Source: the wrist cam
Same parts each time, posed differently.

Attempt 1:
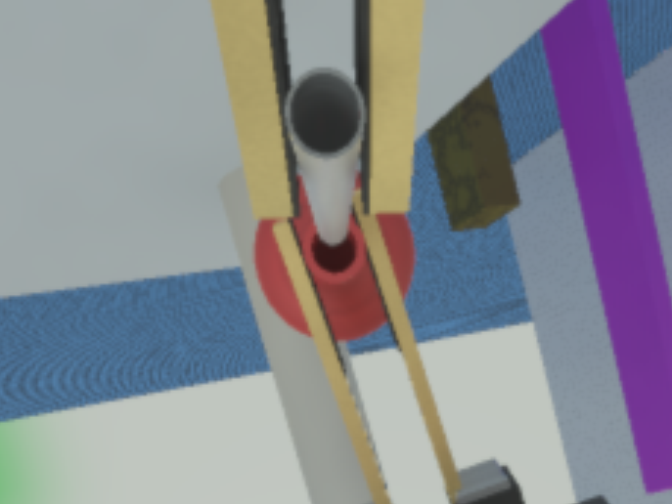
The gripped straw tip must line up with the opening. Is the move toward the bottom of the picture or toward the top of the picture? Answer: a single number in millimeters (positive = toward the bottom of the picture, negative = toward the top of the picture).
3.2

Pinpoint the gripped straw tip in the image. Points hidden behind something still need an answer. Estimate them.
(332, 228)

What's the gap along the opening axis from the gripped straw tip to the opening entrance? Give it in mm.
Can't tell exactly when looking along the axis: about 4 to 27 mm. A look from the side would settle it.

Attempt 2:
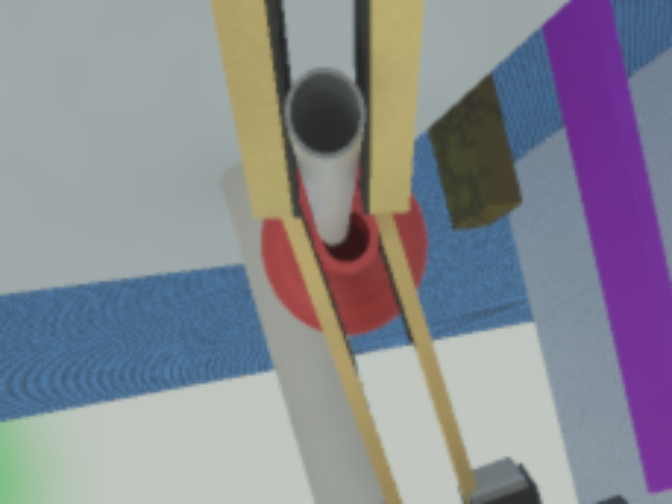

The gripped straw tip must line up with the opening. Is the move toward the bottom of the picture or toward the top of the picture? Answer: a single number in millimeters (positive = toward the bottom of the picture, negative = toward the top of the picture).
1.5

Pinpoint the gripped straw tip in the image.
(332, 228)

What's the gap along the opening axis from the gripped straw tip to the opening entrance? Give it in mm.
Can't tell exactly when looking along the axis: about 0 to 17 mm. A look from the side would settle it.

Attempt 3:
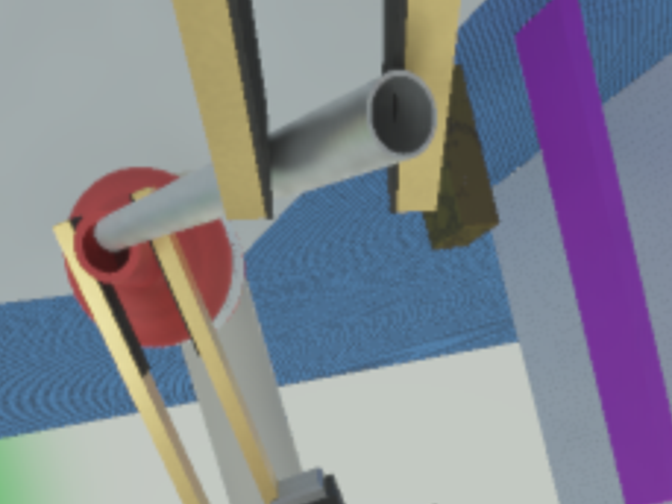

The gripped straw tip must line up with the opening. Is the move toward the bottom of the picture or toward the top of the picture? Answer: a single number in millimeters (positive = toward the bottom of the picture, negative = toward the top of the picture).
1.7

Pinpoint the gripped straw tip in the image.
(111, 233)

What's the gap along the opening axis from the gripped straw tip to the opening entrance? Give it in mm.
Can't tell exactly when looking along the axis: about 5 to 28 mm. A look from the side would settle it.

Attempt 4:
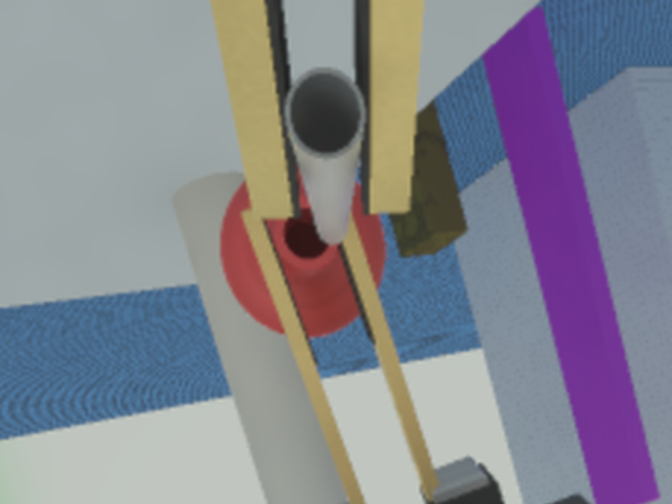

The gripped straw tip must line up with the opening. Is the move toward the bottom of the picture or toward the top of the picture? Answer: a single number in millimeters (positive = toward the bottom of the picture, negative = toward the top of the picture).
0.8

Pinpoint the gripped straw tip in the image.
(332, 228)

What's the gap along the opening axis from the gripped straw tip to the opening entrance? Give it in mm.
Can't tell exactly when looking along the axis: about 0 to 21 mm. A look from the side would settle it.

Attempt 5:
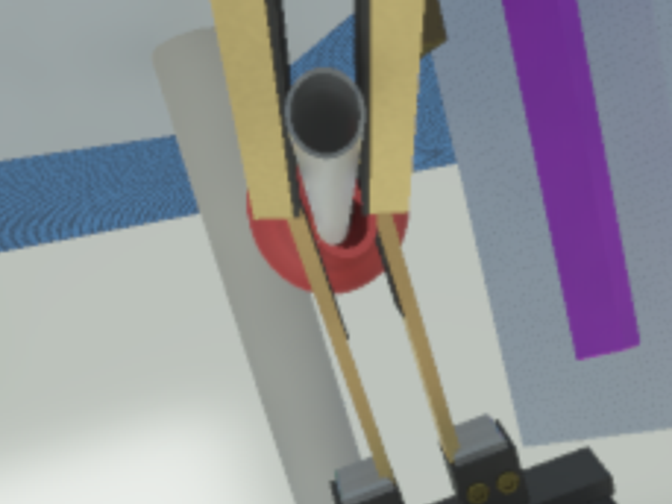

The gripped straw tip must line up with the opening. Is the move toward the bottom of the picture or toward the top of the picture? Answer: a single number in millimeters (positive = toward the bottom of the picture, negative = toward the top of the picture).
0.0

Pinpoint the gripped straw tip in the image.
(332, 228)

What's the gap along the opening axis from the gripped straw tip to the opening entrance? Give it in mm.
Can't tell exactly when looking along the axis: about 5 to 28 mm. A look from the side would settle it.

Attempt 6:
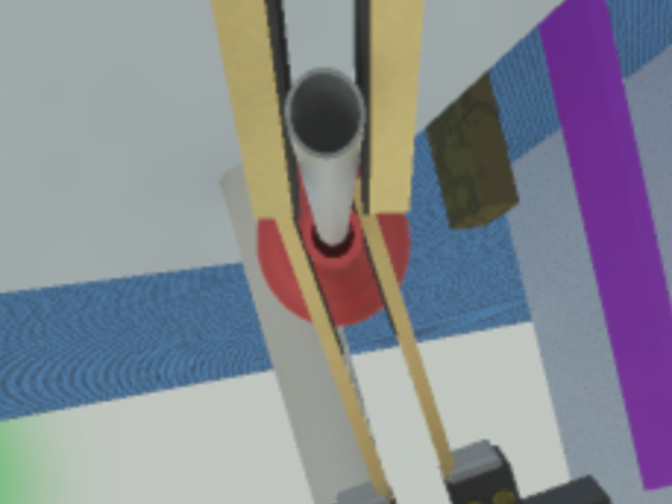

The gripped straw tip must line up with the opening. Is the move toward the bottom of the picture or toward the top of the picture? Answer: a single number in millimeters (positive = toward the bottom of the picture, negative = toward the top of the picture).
0.0

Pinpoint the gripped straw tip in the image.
(332, 228)

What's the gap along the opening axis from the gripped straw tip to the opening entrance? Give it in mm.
Can't tell exactly when looking along the axis: about 16 to 41 mm. A look from the side would settle it.

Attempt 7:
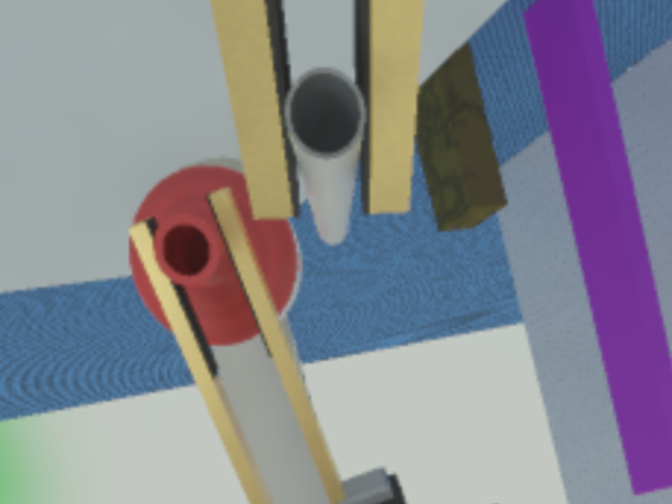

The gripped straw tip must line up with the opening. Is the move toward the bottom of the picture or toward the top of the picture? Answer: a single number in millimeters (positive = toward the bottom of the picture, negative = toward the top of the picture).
3.9

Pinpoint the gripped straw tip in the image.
(332, 228)

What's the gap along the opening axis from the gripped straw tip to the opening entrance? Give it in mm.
Can't tell exactly when looking along the axis: about 0 to 19 mm. A look from the side would settle it.

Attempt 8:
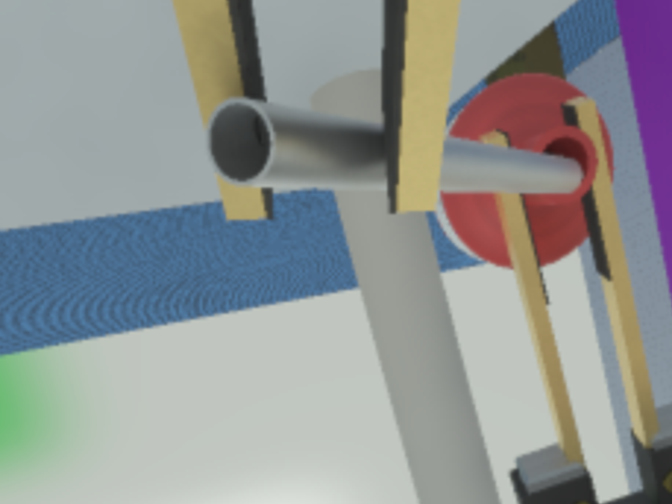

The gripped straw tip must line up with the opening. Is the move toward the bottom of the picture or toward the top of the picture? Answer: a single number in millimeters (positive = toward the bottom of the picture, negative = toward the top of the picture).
-1.9

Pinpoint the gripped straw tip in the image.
(566, 176)

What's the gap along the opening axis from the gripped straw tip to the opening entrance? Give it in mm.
Can't tell exactly when looking along the axis: about 0 to 20 mm. A look from the side would settle it.
